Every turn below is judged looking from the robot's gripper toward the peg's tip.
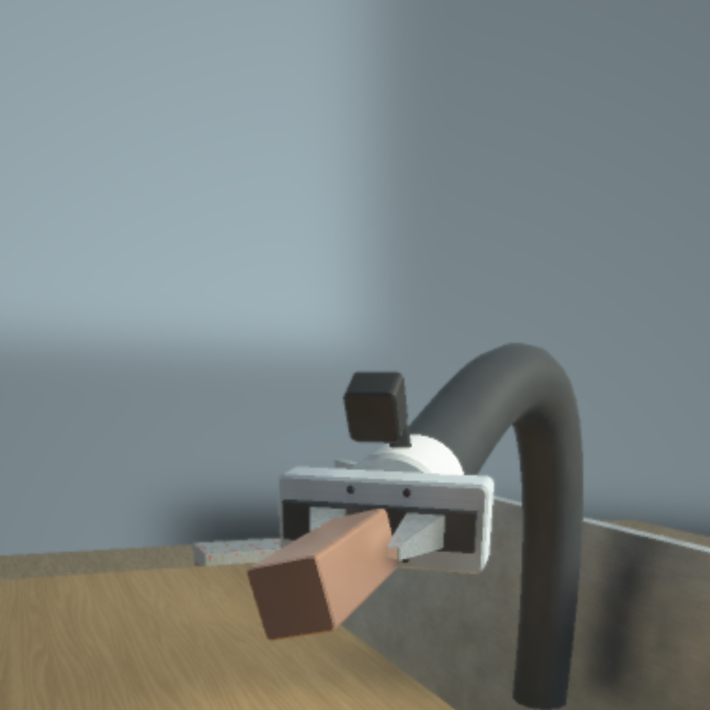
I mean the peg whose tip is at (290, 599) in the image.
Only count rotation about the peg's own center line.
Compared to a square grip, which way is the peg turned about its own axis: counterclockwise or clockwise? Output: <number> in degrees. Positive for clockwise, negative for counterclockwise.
+15
